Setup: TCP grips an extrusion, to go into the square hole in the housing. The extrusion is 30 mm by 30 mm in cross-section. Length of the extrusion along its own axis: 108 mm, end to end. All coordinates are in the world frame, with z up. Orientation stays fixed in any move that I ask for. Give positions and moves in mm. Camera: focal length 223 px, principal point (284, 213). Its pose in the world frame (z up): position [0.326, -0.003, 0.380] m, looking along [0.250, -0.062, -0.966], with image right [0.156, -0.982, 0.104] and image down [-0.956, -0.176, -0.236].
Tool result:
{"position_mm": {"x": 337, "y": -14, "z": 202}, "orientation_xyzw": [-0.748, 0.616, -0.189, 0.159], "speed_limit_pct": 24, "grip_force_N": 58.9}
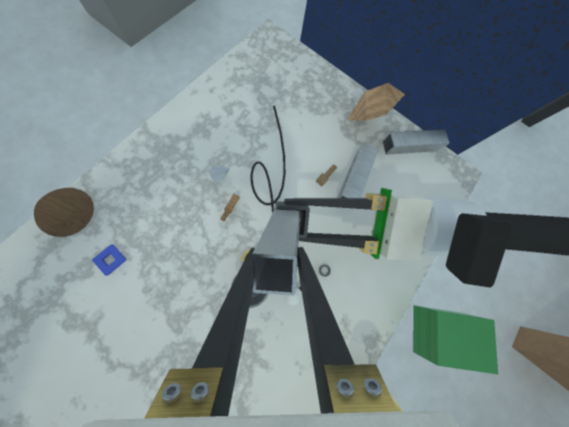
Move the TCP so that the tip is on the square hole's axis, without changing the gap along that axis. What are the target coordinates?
{"x": 337, "y": -22, "z": 201}

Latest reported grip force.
58.9 N

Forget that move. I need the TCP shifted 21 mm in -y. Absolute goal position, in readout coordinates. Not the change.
{"x": 337, "y": -35, "z": 202}
